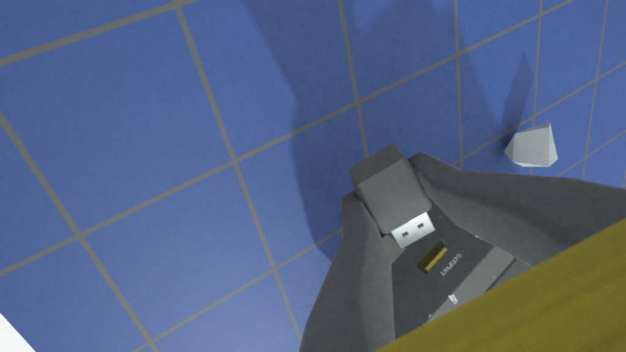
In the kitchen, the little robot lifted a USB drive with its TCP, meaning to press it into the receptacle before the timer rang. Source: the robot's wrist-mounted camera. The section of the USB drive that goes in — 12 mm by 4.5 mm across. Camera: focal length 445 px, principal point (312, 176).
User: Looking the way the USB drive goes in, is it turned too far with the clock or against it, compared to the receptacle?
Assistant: With it
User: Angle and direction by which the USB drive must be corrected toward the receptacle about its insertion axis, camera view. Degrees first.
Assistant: 20° counterclockwise
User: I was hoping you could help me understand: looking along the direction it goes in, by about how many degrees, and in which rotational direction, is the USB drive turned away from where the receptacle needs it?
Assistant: 20° clockwise
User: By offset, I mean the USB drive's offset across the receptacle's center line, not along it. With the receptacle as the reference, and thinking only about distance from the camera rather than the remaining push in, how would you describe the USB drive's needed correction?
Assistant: Closer to the camera
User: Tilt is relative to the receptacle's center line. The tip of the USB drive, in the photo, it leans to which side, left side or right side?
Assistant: left
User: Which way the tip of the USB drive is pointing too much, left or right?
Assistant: It points too much to the left.
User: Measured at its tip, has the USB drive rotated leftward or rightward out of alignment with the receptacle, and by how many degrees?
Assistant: Leftward, 3°
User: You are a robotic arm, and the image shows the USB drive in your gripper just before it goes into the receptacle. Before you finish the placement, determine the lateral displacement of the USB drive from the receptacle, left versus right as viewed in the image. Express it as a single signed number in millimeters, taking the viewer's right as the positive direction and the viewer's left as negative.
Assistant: -0.8 mm
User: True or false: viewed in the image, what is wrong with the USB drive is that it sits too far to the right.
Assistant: False
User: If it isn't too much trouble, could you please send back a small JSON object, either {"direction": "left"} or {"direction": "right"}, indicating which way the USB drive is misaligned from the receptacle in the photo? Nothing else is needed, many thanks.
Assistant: {"direction": "left"}
